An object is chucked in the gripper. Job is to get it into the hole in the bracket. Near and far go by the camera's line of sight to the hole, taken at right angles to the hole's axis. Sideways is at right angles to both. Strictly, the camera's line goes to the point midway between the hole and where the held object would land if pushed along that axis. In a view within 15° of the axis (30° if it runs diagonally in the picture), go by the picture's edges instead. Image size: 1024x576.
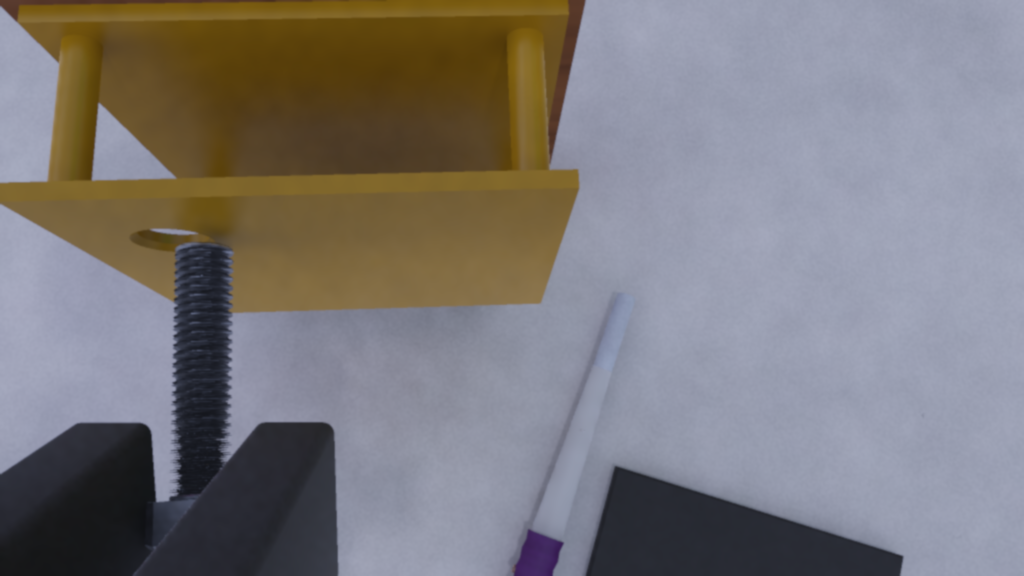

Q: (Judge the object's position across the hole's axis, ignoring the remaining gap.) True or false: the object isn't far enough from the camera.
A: True
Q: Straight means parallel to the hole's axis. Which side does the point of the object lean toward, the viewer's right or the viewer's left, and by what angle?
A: The viewer's left, 2°
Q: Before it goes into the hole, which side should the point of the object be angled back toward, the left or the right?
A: It should be angled back toward the right.
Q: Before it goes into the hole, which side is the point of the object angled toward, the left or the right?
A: It's angled toward the left.
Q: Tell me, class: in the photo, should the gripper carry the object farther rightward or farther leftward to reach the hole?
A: It should carry it farther leftward.
